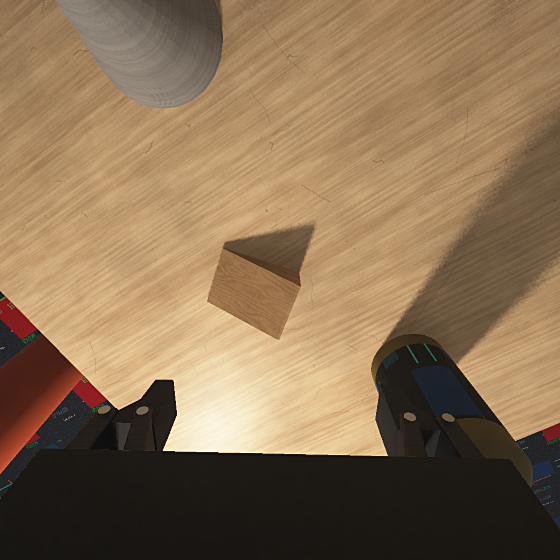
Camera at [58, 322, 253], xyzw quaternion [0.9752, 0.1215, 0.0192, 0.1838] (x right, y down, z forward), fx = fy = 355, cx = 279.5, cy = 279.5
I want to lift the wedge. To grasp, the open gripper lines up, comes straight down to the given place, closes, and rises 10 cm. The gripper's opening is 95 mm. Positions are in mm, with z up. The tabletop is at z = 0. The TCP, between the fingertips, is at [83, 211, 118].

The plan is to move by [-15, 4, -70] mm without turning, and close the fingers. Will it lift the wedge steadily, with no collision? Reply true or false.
false

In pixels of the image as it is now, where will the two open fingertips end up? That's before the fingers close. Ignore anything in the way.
[183, 315] and [330, 318]

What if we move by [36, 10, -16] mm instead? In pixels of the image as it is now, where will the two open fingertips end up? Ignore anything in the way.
[257, 376] and [443, 380]

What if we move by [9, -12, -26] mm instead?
[201, 386] and [373, 390]

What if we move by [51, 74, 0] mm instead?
[325, 280] and [558, 285]

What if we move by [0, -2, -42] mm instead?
[195, 351] and [358, 355]

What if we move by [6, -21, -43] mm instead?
[200, 380] and [357, 383]

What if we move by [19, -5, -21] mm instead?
[220, 386] and [398, 390]

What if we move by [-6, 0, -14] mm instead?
[170, 377] and [358, 381]

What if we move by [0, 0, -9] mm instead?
[180, 385] and [373, 389]
